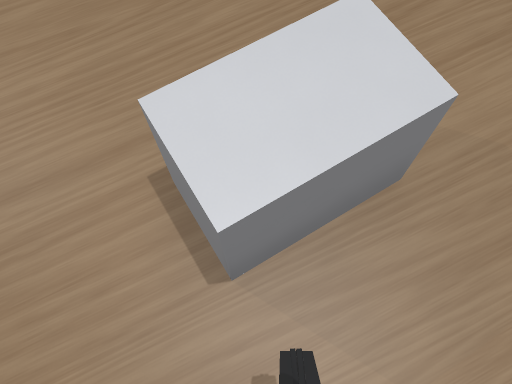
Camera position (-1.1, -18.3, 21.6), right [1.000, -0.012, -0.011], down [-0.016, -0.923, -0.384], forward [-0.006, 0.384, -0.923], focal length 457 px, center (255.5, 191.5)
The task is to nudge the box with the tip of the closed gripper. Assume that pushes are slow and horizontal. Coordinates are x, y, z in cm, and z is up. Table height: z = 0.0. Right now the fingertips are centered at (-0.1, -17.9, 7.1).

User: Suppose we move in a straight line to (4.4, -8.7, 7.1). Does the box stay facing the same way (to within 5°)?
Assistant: No.

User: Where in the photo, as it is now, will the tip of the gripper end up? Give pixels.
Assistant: (403, 101)

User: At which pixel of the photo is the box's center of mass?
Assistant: (291, 146)

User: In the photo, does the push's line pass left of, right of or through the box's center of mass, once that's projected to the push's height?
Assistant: Right of it

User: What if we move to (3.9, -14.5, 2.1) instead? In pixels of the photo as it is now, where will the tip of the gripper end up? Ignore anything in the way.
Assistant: (377, 283)
